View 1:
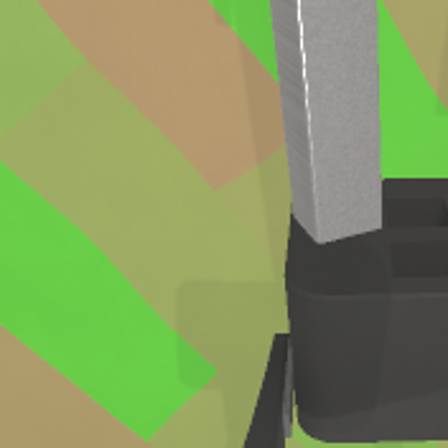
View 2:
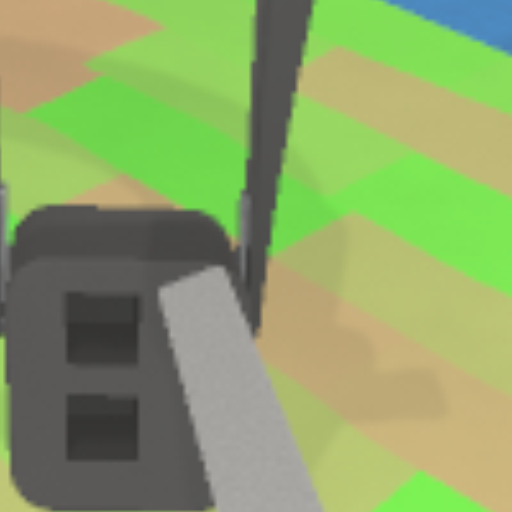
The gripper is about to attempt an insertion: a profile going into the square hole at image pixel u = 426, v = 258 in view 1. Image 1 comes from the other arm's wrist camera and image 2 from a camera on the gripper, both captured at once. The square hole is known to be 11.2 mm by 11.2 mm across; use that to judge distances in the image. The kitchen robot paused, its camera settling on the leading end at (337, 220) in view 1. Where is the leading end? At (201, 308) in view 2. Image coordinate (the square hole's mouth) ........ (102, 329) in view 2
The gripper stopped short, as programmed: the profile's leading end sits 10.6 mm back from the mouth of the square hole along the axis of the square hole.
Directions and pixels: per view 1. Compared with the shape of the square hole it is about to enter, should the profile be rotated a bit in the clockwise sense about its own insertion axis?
Yes

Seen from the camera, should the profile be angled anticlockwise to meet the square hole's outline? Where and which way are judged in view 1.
No

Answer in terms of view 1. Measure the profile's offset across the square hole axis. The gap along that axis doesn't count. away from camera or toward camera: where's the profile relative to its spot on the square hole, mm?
toward camera, 7.9 mm

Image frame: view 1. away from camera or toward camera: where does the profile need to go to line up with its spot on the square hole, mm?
away from camera, 7.9 mm

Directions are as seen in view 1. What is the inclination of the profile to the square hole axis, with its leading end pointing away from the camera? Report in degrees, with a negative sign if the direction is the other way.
-0.6

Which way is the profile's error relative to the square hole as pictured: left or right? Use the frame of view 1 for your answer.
Left

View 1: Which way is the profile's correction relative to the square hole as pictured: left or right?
Right
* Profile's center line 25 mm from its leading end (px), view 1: (324, 31)
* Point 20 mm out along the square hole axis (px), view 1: (433, 136)
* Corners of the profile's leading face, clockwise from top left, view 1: (292, 214), (354, 199), (384, 227), (317, 244)
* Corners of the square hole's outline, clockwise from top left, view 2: (64, 292), (139, 294), (138, 365), (65, 364)
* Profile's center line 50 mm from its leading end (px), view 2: (251, 454)
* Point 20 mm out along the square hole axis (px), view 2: (105, 377)
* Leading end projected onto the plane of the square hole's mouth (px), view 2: (196, 286)
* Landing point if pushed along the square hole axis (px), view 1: (339, 284)
